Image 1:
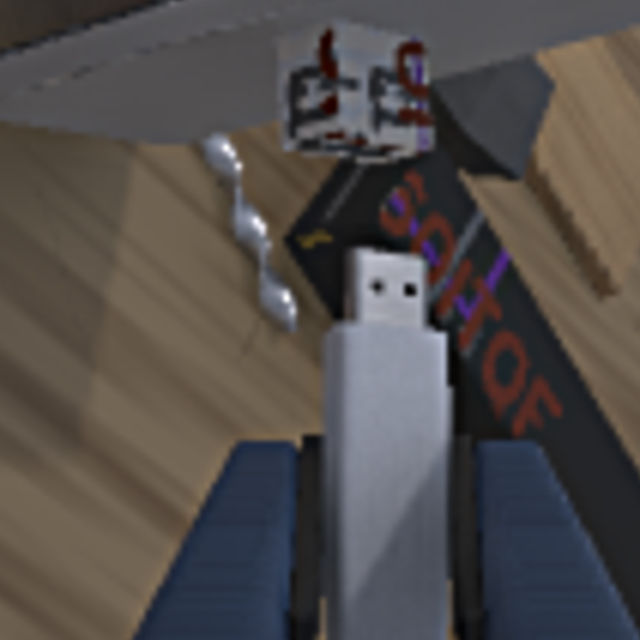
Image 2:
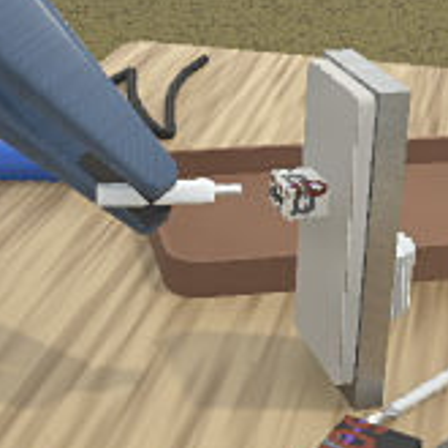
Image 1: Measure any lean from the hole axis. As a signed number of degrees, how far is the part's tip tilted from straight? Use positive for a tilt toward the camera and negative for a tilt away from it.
-5°

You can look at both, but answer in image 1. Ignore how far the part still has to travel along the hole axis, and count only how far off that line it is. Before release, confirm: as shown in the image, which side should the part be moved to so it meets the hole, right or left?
Left

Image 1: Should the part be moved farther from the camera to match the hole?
Yes

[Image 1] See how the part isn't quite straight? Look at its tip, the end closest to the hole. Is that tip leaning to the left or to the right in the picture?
Right

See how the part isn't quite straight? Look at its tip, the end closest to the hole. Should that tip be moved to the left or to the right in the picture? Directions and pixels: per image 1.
Left

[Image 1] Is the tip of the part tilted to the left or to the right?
The tip is tilted to the right.
